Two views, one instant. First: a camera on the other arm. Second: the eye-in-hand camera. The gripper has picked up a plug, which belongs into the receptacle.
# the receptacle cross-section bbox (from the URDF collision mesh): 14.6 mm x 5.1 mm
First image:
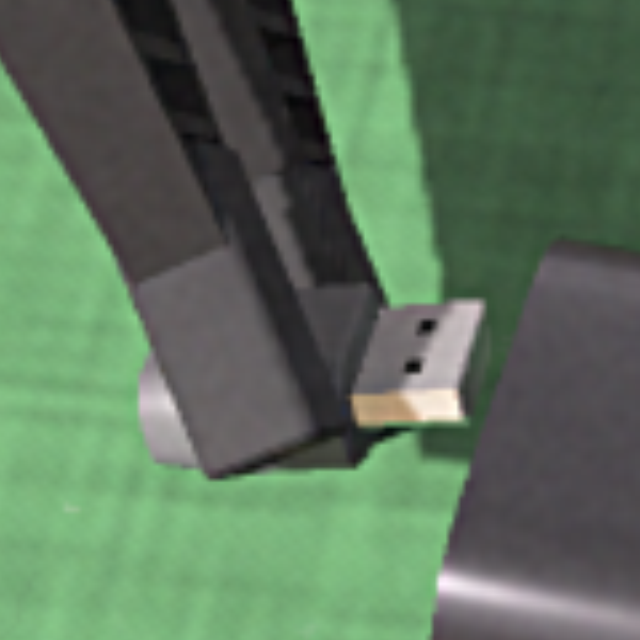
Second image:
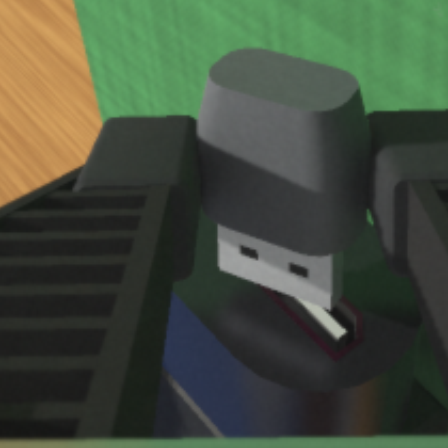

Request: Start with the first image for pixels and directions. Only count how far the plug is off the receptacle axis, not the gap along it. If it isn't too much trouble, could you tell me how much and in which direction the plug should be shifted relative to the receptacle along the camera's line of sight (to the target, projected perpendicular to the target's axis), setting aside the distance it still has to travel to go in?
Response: 3 mm away from the camera
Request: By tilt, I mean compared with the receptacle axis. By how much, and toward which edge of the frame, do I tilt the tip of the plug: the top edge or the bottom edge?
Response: 14° toward the bottom edge
